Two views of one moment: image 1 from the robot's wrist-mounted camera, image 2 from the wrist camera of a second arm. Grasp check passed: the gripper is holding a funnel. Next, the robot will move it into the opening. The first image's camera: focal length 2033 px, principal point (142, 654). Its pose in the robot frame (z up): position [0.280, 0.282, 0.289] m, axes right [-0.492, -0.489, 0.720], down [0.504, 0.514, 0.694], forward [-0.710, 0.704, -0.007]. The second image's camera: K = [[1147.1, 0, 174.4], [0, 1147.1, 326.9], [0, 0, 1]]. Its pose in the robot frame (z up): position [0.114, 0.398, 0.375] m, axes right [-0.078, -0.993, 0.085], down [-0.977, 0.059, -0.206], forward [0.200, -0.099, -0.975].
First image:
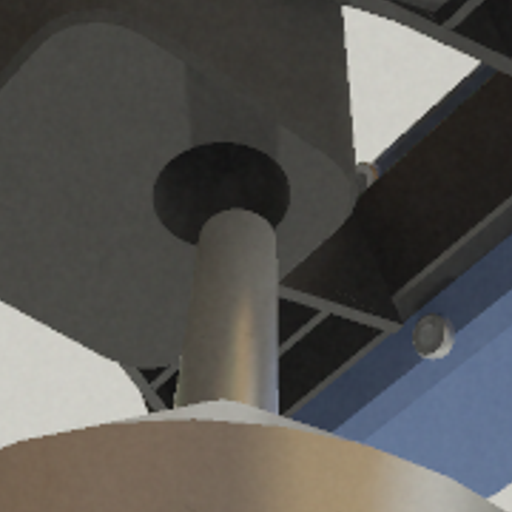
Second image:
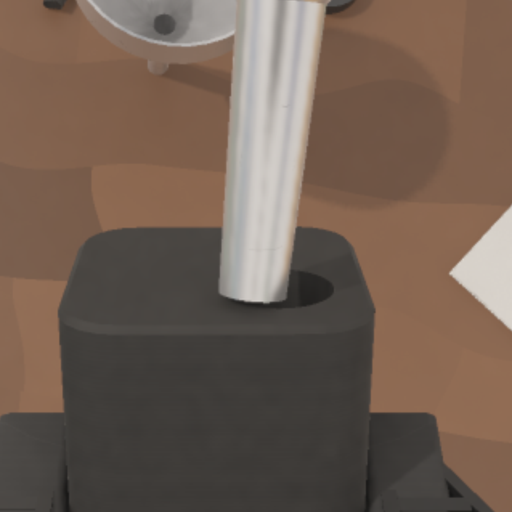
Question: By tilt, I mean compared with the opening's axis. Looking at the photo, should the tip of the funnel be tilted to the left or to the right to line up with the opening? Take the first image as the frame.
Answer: To the left.
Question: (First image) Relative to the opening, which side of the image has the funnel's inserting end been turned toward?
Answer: Right
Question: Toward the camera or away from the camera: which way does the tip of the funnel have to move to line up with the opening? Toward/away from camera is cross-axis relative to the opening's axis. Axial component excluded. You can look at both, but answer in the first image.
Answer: Toward
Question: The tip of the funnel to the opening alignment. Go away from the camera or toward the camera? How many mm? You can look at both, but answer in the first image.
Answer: Toward, 4.4 mm
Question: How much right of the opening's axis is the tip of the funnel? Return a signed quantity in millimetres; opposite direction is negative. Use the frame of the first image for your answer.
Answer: 1.2
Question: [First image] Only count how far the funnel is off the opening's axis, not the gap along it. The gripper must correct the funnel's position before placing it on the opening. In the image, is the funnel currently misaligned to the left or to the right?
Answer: To the right
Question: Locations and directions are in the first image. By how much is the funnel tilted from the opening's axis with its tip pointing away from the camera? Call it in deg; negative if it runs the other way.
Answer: 9.9
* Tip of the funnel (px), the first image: (237, 243)
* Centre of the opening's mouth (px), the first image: (221, 197)
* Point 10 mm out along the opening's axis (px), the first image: (223, 282)
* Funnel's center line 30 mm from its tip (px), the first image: (221, 469)
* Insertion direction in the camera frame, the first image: [0.01, -0.81, 0.59]
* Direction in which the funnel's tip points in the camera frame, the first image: [0.07, -0.69, 0.72]
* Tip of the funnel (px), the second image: (252, 294)
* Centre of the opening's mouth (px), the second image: (276, 287)
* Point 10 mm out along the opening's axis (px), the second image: (278, 189)
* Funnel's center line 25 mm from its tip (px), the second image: (279, 25)
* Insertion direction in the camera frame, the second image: [0.02, 0.93, 0.38]
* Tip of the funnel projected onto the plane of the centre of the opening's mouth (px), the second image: (252, 301)
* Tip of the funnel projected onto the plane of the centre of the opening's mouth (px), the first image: (237, 237)
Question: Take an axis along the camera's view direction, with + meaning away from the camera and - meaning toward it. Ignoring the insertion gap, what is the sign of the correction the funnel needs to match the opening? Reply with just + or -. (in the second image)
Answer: +
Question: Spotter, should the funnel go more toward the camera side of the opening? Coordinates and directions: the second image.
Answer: No
